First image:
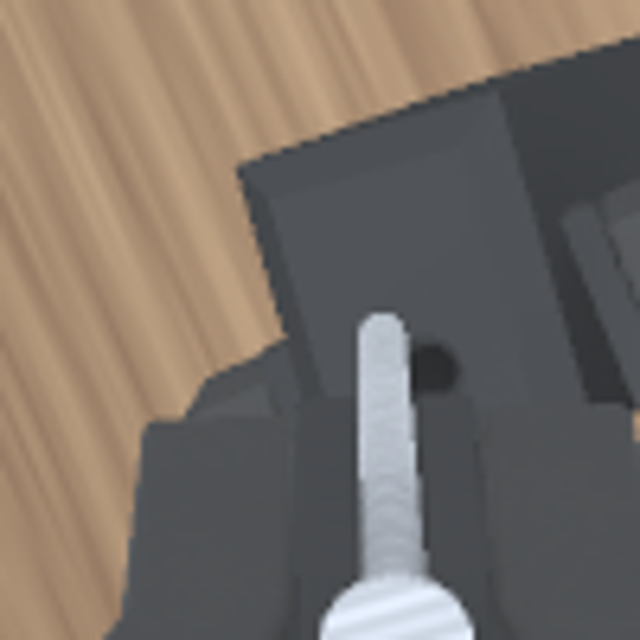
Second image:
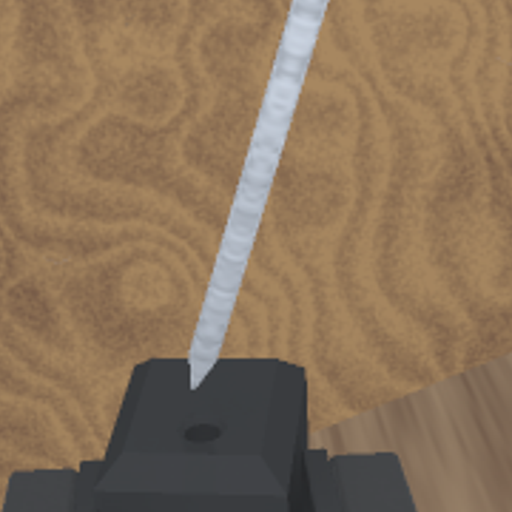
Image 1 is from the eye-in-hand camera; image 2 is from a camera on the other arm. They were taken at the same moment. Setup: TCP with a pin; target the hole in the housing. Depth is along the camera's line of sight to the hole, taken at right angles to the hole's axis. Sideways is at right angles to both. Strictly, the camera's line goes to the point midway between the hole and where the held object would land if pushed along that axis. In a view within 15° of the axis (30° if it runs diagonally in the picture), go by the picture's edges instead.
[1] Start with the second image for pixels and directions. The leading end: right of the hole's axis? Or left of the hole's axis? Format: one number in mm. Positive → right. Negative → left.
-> 0

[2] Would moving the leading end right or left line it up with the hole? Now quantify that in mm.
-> 0 mm

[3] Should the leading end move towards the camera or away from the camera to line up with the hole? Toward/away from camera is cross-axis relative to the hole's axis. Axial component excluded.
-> towards

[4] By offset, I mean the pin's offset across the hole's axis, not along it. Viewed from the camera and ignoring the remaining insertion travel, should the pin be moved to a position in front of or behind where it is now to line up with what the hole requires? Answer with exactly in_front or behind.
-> in_front

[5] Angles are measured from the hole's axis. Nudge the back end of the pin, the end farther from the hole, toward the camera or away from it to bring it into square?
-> Away from it

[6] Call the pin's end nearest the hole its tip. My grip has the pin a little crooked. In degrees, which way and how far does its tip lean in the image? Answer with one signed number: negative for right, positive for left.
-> 17°
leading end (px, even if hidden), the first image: [381, 324]
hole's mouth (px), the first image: [427, 373]
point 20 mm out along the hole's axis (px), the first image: [313, 442]
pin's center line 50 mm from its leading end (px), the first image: [390, 509]
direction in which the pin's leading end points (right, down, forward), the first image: [0.00, -0.14, 0.99]
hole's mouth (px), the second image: [202, 428]
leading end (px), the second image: [193, 388]
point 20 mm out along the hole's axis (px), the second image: [185, 225]
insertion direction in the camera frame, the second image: [0.07, 0.86, 0.51]
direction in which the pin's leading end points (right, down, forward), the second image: [-0.23, 0.77, 0.60]
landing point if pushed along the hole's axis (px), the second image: [194, 406]
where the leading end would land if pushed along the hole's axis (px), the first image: [391, 319]

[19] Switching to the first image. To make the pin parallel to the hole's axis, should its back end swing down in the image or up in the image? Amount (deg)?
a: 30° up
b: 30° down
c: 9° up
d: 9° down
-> c
